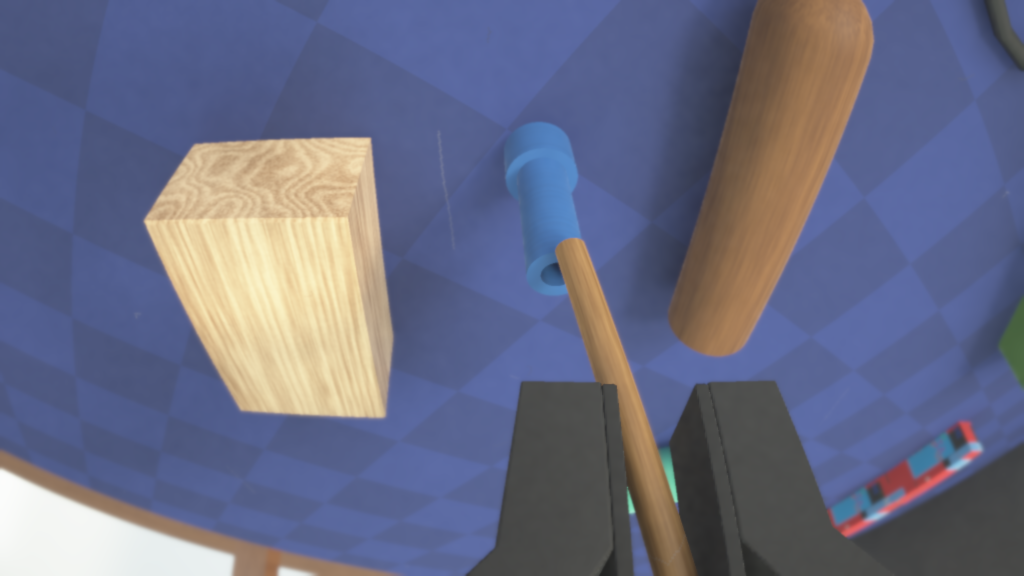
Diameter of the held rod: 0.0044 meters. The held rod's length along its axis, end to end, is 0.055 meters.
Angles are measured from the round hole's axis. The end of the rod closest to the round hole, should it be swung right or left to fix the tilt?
It should be swung right.
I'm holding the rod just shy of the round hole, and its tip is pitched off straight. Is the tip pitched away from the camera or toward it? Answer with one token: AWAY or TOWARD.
TOWARD
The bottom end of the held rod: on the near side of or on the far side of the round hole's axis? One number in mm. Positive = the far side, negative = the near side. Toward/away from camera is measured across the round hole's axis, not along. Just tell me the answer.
-5
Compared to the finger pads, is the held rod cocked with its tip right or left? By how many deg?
Left, 12 degrees
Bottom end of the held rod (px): (570,248)
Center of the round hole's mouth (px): (557,274)
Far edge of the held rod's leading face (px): (571,258)
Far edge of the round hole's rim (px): (559,285)
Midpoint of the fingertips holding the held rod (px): (644,414)
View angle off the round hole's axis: 46 degrees
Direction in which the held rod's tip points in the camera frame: [-0.19, -0.76, 0.62]
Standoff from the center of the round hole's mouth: 0 mm
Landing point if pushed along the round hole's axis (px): (569,246)
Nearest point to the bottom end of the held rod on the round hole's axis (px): (557,276)
